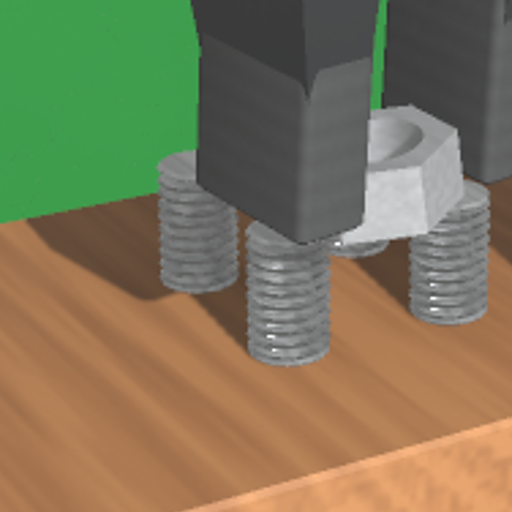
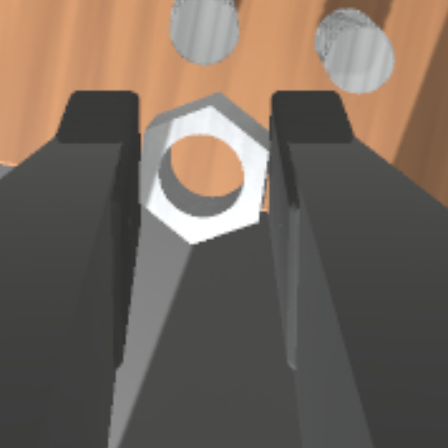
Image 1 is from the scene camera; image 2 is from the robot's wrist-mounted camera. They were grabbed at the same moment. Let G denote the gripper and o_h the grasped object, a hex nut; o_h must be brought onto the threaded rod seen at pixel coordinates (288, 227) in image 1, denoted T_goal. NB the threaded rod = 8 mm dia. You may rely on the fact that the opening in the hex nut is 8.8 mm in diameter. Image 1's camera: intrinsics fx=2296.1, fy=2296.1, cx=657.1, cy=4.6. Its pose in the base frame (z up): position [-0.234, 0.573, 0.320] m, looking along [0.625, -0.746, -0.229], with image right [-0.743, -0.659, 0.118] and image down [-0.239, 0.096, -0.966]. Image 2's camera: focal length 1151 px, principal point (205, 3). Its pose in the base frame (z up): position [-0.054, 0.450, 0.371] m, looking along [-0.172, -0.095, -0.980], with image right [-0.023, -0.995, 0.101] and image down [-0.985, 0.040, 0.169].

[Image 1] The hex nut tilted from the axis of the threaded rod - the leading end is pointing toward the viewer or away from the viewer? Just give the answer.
Away
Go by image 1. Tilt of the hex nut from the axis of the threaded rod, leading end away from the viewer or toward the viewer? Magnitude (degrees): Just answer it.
5° away
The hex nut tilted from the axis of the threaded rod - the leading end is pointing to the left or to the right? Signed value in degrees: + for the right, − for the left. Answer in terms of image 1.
7
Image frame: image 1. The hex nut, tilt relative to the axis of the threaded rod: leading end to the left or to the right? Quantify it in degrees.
7° right
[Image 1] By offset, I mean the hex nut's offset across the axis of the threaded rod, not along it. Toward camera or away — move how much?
9 mm away from the camera.
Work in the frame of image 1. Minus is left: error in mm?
9 mm
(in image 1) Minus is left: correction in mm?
-9 mm
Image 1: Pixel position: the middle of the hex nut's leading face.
(382, 208)
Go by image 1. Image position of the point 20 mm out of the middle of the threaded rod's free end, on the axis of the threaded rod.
(286, 22)
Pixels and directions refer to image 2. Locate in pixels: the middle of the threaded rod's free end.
(204, 31)
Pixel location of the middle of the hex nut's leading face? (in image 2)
(210, 157)
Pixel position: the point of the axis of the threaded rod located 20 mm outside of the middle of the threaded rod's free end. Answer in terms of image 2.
(205, 69)
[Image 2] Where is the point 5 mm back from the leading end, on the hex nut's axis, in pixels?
(203, 170)
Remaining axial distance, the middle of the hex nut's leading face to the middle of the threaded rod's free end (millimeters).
6 mm
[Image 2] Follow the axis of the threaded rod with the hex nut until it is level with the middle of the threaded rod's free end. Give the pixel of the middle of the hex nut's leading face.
(210, 143)
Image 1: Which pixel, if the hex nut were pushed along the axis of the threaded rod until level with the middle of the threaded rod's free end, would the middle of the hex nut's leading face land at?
(382, 265)
